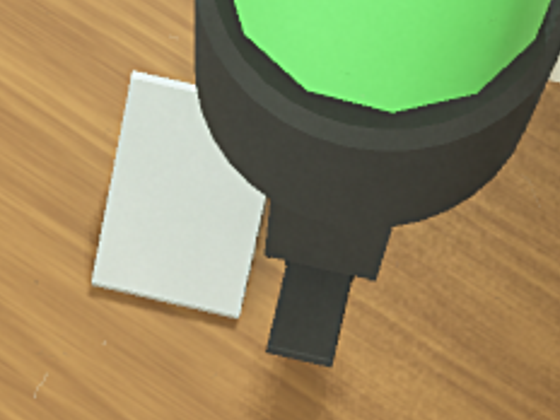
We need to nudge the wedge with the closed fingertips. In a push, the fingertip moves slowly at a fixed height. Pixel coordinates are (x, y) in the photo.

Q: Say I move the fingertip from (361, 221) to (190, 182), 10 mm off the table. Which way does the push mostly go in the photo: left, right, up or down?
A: left

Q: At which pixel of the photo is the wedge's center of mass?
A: (193, 179)

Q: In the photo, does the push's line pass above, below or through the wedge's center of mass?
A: Through it

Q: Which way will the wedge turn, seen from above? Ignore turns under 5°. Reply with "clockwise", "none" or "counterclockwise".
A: none
